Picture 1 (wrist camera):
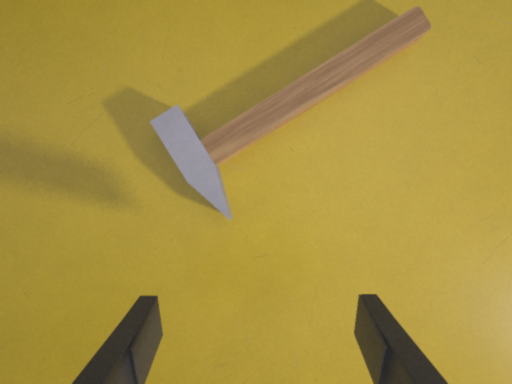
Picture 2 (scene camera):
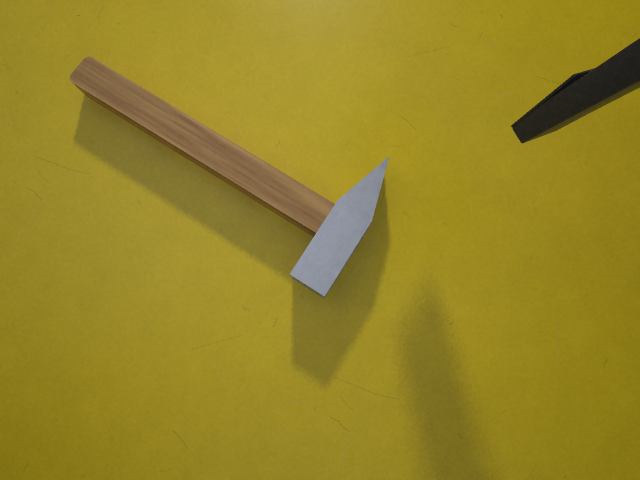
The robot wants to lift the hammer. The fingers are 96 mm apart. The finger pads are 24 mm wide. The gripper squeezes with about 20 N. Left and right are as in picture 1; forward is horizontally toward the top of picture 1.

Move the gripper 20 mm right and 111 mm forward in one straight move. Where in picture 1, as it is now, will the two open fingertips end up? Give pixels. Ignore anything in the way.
(202, 90) and (396, 88)

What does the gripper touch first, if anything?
Nothing

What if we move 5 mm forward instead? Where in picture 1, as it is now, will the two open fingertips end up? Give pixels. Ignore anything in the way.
(160, 304) and (356, 303)

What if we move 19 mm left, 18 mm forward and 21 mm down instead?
(138, 268) and (310, 267)
